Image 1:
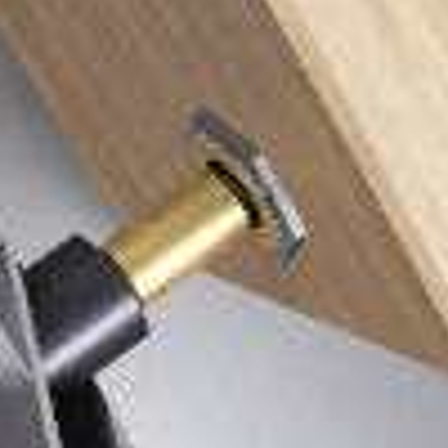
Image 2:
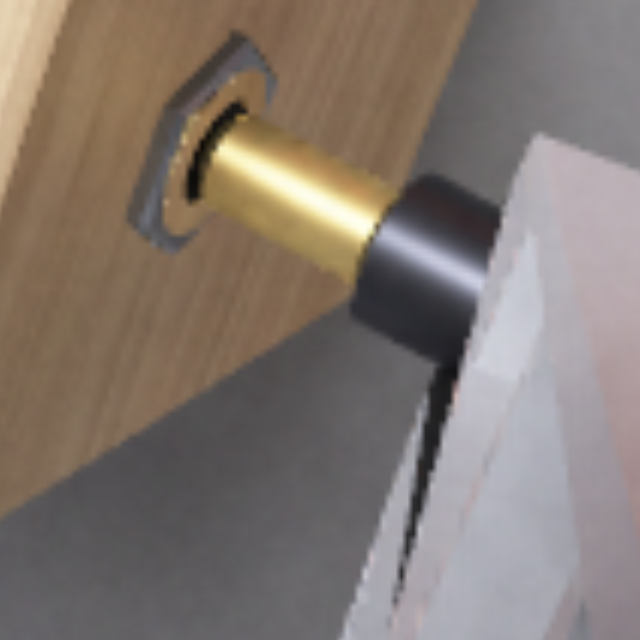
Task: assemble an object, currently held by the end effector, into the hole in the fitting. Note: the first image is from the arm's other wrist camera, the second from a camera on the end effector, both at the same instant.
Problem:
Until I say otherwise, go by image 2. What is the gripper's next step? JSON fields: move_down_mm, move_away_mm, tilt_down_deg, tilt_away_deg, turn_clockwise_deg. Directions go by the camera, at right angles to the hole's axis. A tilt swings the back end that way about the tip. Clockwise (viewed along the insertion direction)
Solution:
{"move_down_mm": 0.0, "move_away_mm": 0.0, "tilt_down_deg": 0, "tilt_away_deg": 0, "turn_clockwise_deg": 0}
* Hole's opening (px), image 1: (234, 193)
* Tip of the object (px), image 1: (233, 194)
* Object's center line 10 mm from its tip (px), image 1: (122, 276)
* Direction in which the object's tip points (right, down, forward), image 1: [0.81, -0.55, 0.20]
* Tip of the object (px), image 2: (218, 152)
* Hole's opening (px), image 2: (215, 152)
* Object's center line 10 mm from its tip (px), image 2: (378, 238)
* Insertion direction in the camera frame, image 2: [-0.88, -0.41, 0.23]
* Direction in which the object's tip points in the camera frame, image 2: [-0.88, -0.41, 0.24]
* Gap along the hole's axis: 0.2 mm
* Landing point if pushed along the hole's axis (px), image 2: (215, 151)
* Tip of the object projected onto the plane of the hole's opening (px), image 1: (235, 193)
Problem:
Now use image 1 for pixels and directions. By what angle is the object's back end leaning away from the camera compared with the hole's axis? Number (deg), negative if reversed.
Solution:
0
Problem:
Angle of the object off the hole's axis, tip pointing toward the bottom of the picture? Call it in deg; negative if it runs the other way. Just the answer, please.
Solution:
0
